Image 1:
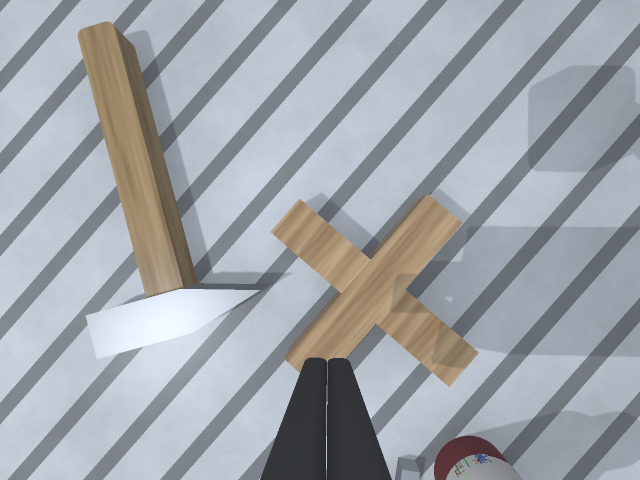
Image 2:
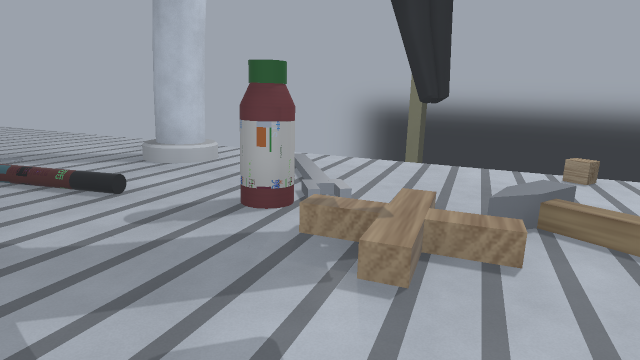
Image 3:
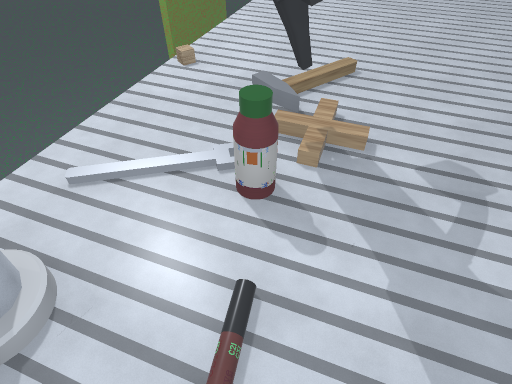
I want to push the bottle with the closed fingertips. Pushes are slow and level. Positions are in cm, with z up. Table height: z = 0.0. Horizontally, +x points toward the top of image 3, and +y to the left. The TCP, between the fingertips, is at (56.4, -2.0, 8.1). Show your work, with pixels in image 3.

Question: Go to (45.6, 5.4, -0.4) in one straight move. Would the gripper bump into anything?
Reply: Path of the gripper's tip: (305, 66) to (237, 188)
Height above the table: 8.1 cm to -0.4 cm
After 9.6 cm, a finger hits the bottle at (249, 113).
Answer: Yes
